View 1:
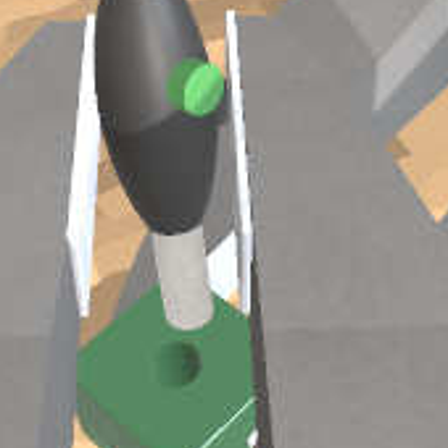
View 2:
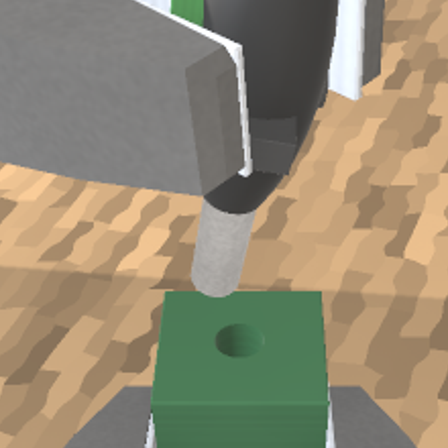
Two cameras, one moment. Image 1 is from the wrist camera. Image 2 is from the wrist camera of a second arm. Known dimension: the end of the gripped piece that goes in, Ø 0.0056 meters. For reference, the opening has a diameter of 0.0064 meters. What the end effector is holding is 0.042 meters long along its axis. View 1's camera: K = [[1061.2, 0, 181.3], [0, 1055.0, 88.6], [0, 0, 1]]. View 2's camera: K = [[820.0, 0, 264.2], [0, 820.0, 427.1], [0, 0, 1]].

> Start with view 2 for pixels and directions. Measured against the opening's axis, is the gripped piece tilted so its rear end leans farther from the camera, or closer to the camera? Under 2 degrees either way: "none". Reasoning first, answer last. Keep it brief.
If it were straight, the gripped piece would be seen about 52° from end-on
It's seen about 42° from end-on
Its rear end leans 52 - 42 = 10° closer to the camera, so its tip points farther from the camera
So: Closer

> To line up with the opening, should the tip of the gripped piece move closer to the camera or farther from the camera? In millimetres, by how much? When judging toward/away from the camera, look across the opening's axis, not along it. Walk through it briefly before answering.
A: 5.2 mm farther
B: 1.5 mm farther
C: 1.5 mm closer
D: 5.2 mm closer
View 2: tip at (214, 279), opening at (239, 340)
View 1: tip at (189, 314), opening at (176, 364)
Let g be the gap along the axis, d the offset away from view 2's camera, and s the offset to the right in view 2
s ≈ -2.7 mm
In view 2 it looks 7.1 mm out along the axis: 0.74 g + 0.67 d + 0.01 s = 7.1
In view 1 it looks 5.0 mm out along the axis: 0.55 g - 0.49 d + 0.67 s = 5.0
Solving: g = 11.0 mm, d = -1.5 mm
So: B

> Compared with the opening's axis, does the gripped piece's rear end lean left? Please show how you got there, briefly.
Tip at (214, 279)
30 mm back along its center line: (262, 43)
If it were straight, that would be at (199, 5)
The difference has a component of 60.7 px right
At about 11.65 px/mm, that's 60.7 / 11.65 = 5.2 mm
Its rear end leans asin(5.2 / 30) = 10° that way, so its tip points left
So: No

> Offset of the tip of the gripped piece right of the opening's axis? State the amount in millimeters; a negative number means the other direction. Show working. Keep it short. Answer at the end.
Tip at (214, 279), opening at (239, 340)
Gap along the axis ≈ 11.0 mm
Pushed straight in, it lands at (218, 349)
Its miss has a component of 21.2 px left
Scale that way ≈ 7.97 px/mm
Offset = 21.2 / 7.97 = 2.7 mm
So: -2.7

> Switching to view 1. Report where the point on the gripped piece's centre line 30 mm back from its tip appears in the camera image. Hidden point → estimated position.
(153, 84)

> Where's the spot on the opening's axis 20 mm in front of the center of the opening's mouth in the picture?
(152, 263)

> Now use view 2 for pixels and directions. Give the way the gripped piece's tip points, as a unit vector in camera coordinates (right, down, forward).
[-0.18, 0.51, 0.84]

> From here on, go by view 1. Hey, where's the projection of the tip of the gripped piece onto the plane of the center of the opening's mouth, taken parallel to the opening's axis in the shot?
(200, 367)

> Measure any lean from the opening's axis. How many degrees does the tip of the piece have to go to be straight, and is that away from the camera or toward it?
15°, away from the camera
